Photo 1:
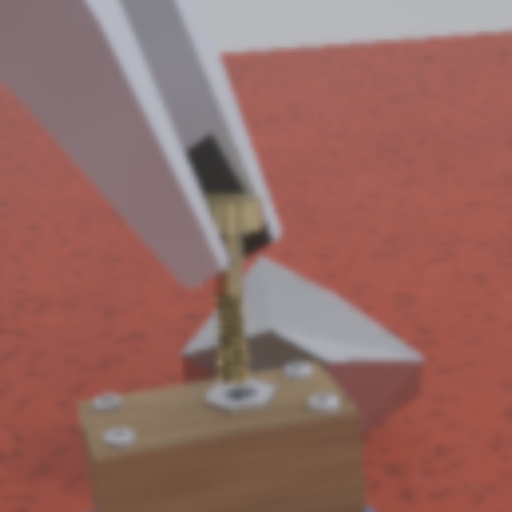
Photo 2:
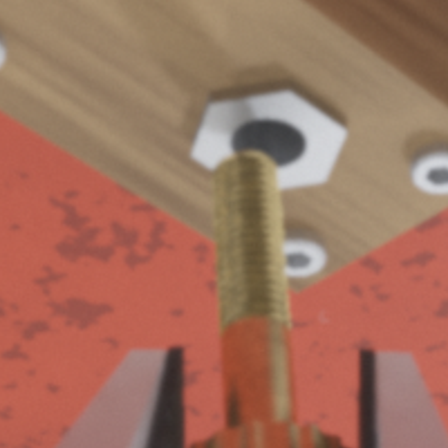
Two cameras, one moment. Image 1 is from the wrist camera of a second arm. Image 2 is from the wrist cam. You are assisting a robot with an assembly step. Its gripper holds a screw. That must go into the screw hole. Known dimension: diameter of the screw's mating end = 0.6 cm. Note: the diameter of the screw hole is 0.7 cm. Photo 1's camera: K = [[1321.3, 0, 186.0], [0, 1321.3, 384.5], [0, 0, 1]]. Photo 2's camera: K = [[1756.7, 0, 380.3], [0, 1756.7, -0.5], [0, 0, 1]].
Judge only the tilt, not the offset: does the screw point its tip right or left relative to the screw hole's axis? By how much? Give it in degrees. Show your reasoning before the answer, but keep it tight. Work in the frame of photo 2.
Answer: Tip at (244, 171)
20 mm back along its center line: (256, 360)
If it were straight, that would be at (232, 361)
The difference has a component of 24.5 px right
At about 12.36 px/mm, that's 24.5 / 12.36 = 2.0 mm
Its tail end leans asin(2.0 / 20) = 6° that way, so its tip points left
Answer: 6° left
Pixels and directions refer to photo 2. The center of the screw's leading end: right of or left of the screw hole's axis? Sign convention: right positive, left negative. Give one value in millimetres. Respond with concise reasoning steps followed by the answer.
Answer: Tip at (244, 171), screw hole at (268, 143)
Gap along the axis ≈ 3.2 mm
Pushed straight in, it lands at (246, 143)
Its miss has a component of 22.0 px left
Scale that way ≈ 11.07 px/mm
Offset = 22.0 / 11.07 = 2.0 mm
Answer: -2.0
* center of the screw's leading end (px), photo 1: (233, 381)
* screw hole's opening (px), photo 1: (240, 393)
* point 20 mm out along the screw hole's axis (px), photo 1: (230, 296)
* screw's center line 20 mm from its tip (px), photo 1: (228, 280)
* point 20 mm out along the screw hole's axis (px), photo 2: (258, 328)
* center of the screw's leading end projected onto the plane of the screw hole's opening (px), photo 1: (235, 397)
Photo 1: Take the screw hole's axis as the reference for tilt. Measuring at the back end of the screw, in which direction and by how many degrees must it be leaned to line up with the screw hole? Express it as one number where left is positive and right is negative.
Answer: +3°
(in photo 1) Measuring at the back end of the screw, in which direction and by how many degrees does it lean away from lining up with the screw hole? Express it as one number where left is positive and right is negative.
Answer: -3°
